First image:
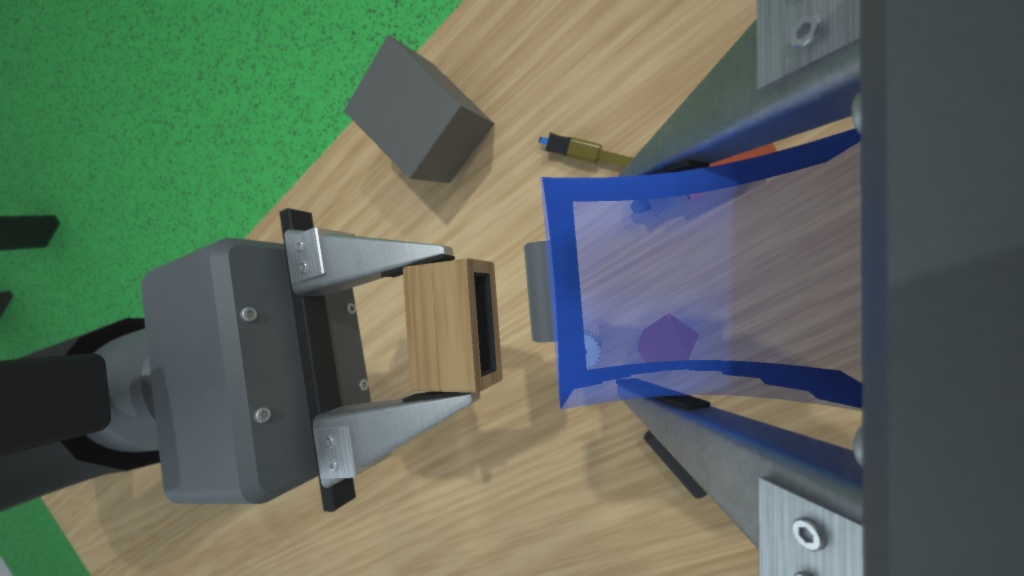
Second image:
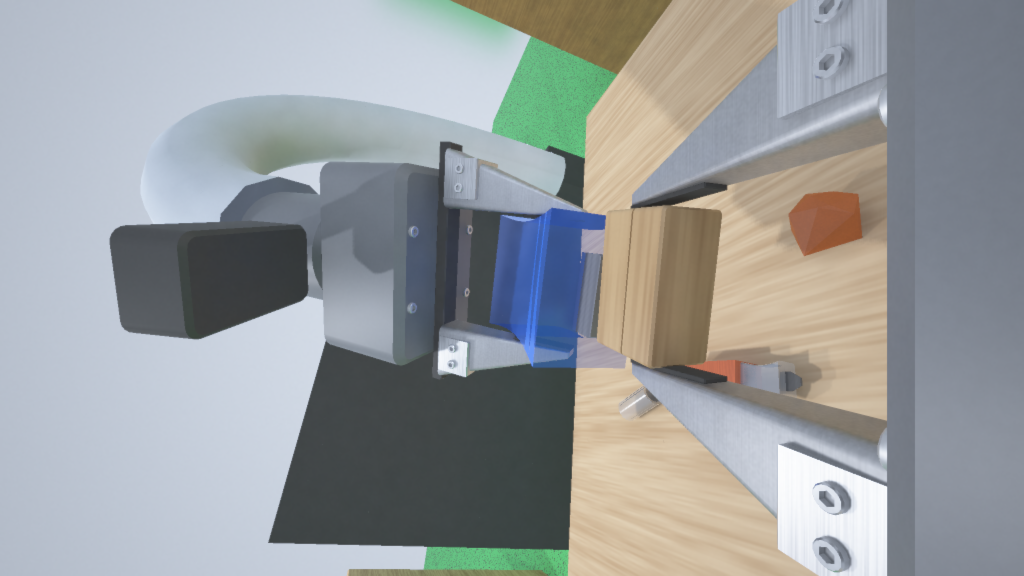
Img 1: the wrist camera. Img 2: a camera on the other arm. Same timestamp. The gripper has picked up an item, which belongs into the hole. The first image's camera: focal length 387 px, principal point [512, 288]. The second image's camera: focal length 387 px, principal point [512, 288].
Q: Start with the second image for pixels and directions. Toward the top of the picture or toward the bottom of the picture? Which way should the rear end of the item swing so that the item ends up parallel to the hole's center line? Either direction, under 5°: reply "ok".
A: ok
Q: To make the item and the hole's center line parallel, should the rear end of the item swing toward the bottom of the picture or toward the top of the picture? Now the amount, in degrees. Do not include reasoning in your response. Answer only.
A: Down, 1°
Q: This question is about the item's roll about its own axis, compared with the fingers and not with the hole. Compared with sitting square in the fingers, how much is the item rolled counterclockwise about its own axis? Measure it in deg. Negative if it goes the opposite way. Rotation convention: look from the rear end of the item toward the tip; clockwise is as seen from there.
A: +3
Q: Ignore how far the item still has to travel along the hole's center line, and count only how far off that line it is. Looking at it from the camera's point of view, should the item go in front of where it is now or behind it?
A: front
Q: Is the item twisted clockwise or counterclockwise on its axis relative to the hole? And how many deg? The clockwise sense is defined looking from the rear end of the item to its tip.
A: Counterclockwise, 4°
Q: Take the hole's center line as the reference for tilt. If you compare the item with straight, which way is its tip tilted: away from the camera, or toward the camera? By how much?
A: Toward the camera, 3 degrees
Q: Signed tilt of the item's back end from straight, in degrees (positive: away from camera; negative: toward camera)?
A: +3°
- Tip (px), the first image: [531, 292]
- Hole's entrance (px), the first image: [485, 322]
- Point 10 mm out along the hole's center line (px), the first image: [514, 321]
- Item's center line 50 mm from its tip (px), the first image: [714, 278]
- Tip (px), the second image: [605, 298]
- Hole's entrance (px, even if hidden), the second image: [627, 278]
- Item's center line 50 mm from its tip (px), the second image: [551, 280]
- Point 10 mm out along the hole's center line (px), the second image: [609, 275]
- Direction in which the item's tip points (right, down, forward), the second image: [0.28, 0.14, -0.95]
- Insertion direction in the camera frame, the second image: [0.33, 0.13, -0.93]
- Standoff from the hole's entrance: 15 mm
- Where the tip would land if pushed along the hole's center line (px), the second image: [633, 305]
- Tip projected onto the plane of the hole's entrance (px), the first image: [487, 295]
